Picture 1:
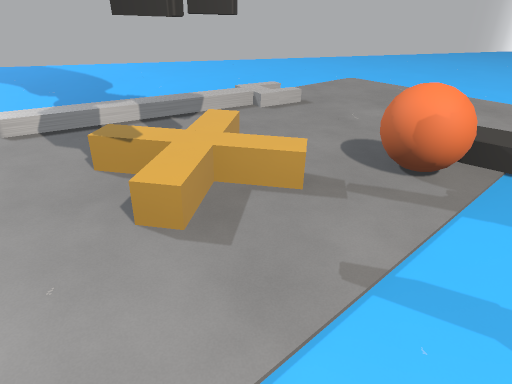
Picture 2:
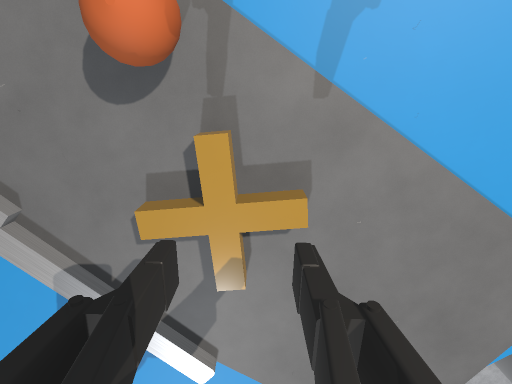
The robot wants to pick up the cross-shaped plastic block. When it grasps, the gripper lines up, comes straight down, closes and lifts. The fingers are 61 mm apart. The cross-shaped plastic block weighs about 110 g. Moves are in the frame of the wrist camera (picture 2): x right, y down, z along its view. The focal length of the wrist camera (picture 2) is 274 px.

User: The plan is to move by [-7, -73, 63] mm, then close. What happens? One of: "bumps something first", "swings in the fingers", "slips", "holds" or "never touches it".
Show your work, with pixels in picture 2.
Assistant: Open fingertips: [191, 144] and [272, 146]
Their height above the table: 5 mm
Way in: clear.
The fingers overlap it by 17 mm from their tips.
Width at the pads: 23 mm
Once gripped, the pads press on it head-on.
Weight: about 110 g
Center of mass: [223, 214], 55 mm horizontally from the middle of where it's gripped
The pads can hold that.
Answer: holds

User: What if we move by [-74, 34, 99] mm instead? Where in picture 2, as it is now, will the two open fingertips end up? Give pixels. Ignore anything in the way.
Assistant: [126, 272] and [194, 273]

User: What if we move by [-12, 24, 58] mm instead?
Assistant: [184, 275] and [266, 277]

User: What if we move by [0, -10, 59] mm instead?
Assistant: [200, 229] and [282, 231]

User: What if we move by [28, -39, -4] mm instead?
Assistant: [229, 189] and [348, 191]

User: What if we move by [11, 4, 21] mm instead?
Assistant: [206, 259] and [307, 261]

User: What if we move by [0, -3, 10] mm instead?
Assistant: [182, 253] and [291, 255]

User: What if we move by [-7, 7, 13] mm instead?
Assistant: [171, 268] and [277, 270]
